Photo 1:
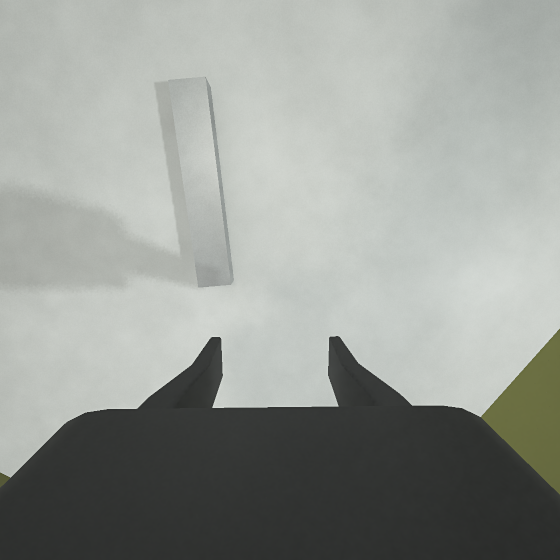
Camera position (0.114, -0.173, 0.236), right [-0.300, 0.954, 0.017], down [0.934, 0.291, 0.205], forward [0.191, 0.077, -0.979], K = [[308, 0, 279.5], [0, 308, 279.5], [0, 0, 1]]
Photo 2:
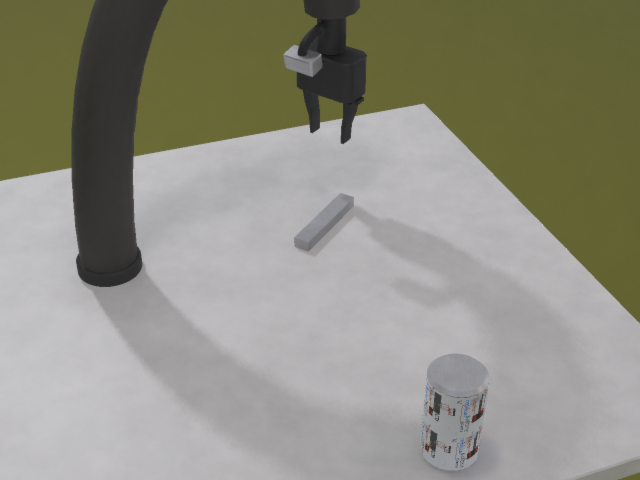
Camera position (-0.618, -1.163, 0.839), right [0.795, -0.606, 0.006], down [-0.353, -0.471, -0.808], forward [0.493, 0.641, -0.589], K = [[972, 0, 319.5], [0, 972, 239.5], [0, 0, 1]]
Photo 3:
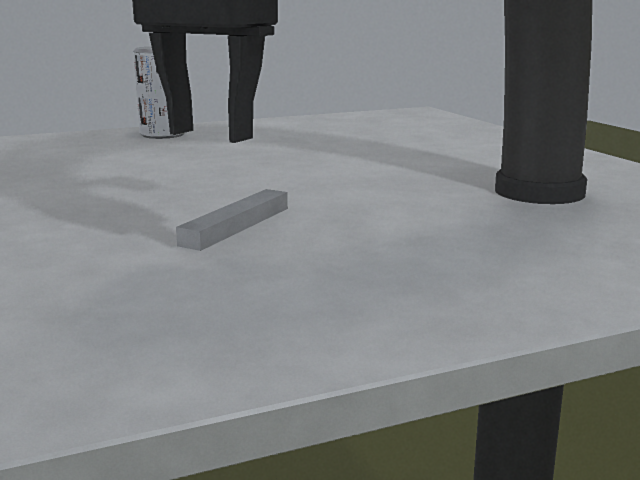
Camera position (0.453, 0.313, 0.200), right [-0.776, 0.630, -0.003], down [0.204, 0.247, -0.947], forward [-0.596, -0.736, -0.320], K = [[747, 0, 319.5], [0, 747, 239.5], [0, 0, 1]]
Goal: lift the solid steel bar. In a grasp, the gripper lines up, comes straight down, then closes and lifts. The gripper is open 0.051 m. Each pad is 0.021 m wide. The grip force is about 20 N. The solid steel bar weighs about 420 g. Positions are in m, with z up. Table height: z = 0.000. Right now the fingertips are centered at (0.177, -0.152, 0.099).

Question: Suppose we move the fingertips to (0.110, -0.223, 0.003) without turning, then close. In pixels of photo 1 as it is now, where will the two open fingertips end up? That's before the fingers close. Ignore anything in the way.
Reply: (174, 189) and (244, 189)

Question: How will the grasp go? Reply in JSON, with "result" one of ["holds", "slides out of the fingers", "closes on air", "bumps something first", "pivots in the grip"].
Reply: {"result": "holds"}

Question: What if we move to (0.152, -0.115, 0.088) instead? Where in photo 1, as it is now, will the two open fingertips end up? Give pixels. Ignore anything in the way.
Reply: (310, 323) and (410, 322)

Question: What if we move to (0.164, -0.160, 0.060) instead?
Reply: (227, 304) and (313, 303)

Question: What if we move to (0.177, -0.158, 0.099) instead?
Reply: (210, 354) and (317, 353)

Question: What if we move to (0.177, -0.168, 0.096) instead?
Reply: (191, 346) and (297, 345)

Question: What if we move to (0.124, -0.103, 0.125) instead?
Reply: (377, 299) and (512, 298)

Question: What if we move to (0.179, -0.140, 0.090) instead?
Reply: (246, 359) and (346, 358)

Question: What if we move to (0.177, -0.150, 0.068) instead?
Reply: (234, 334) and (323, 333)

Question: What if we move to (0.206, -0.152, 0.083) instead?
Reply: (212, 391) and (306, 390)
